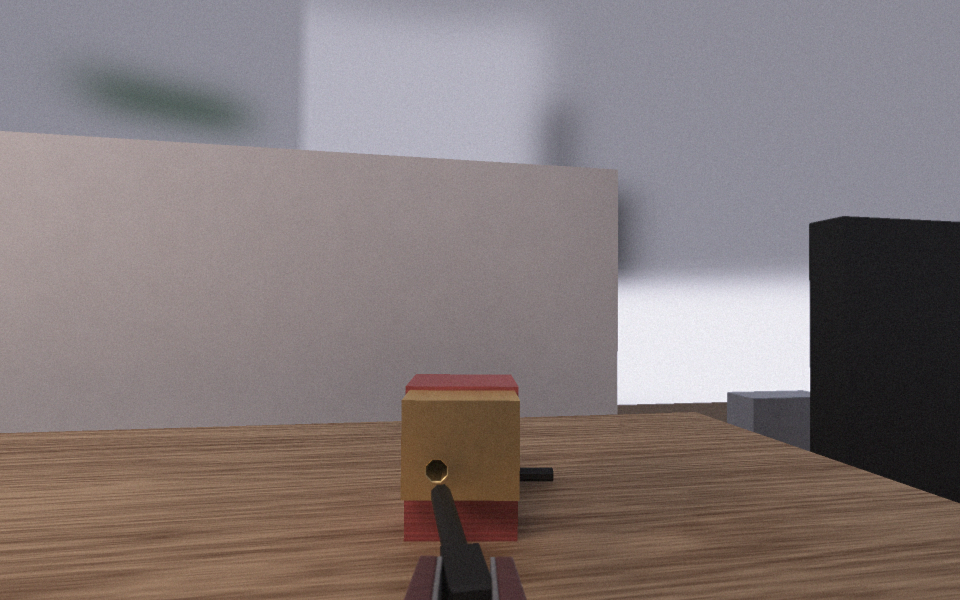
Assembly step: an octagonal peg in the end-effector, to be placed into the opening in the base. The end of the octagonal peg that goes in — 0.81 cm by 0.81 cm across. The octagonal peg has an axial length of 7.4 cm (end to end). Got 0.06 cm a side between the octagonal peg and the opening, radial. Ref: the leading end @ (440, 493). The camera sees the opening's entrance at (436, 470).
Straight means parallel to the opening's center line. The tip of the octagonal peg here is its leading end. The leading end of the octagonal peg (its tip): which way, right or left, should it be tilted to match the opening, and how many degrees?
Right, 10°
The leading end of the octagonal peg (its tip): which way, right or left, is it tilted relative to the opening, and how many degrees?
Left, 10°
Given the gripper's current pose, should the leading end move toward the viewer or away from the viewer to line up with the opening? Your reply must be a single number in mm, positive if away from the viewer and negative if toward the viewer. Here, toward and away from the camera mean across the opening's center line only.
-5
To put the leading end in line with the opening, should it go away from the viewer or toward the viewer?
Toward
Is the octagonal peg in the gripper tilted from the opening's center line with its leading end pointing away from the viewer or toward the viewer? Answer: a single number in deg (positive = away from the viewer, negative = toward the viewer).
0
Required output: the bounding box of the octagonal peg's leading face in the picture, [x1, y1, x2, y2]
[430, 484, 450, 503]
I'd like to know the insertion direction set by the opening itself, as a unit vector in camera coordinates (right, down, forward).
[-0.02, 0.02, 1.00]
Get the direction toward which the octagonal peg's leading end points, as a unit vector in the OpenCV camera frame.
[-0.19, -0.02, 0.98]
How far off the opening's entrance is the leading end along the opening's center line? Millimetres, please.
11 mm
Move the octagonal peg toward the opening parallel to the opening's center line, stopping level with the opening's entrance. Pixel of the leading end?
(442, 484)
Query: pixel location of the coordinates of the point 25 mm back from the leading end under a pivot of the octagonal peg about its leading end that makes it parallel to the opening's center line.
(436, 520)
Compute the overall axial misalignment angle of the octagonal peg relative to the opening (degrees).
10
